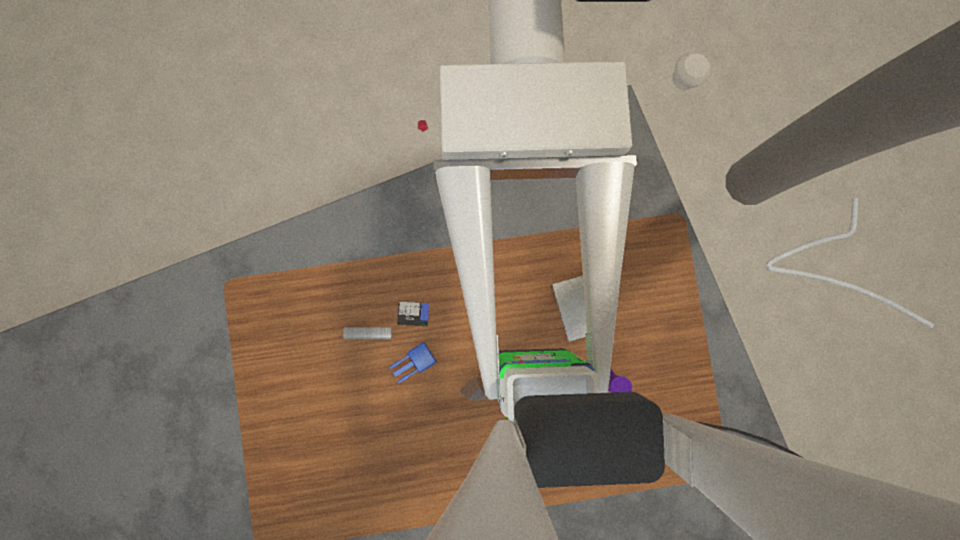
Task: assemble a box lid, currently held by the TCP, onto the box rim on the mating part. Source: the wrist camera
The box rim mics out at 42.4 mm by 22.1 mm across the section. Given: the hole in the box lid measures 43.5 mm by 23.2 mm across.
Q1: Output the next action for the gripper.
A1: It's lined up and straight, so slide it straight on.

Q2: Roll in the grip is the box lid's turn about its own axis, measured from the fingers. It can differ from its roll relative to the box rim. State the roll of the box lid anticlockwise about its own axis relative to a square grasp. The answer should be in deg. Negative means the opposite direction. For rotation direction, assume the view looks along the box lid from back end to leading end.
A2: 0
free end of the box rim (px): (554, 397)
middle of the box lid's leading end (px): (581, 431)
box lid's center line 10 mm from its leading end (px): (587, 439)
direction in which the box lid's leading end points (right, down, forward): [-0.03, 0.03, 1.00]
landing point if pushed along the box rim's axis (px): (554, 397)
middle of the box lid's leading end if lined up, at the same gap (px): (581, 431)
